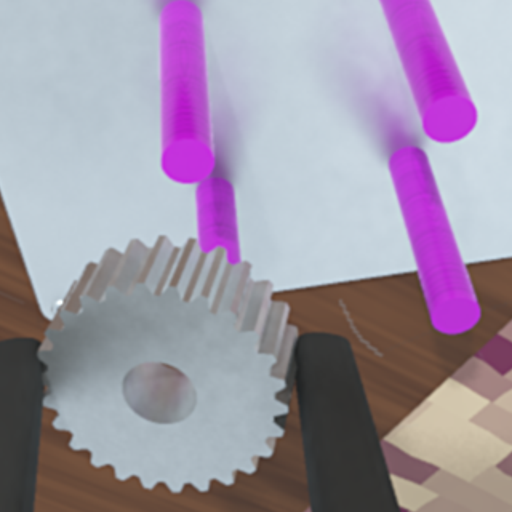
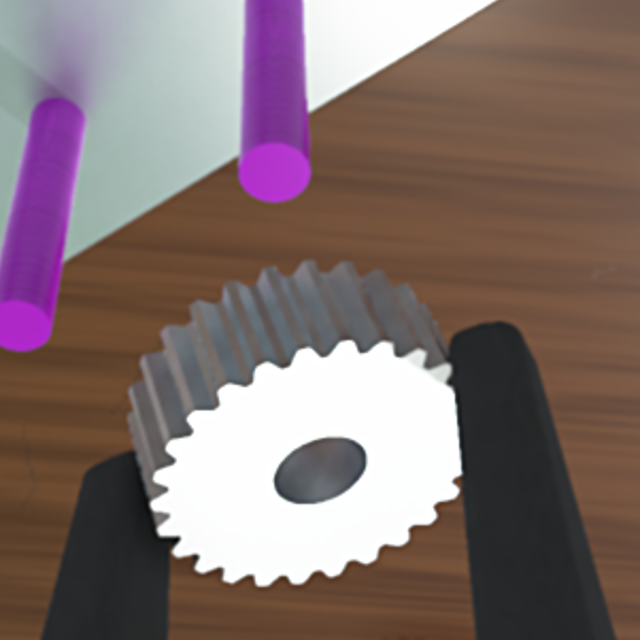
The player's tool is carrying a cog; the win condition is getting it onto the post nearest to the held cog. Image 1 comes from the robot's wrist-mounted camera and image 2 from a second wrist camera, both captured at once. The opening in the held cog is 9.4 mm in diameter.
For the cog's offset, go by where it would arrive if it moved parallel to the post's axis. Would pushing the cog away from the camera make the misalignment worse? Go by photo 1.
Yes
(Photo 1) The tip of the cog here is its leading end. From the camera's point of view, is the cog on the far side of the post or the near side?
The far side
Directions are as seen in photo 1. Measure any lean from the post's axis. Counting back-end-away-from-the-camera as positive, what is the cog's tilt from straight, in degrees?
-8 degrees
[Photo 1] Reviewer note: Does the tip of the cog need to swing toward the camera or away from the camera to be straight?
The tip needs to swing 8° toward the camera.
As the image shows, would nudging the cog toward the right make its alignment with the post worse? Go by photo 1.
No
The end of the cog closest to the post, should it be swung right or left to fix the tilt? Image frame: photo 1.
It should be swung left.
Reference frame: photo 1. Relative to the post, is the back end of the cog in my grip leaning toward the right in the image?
No
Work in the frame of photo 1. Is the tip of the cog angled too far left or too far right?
Too far right
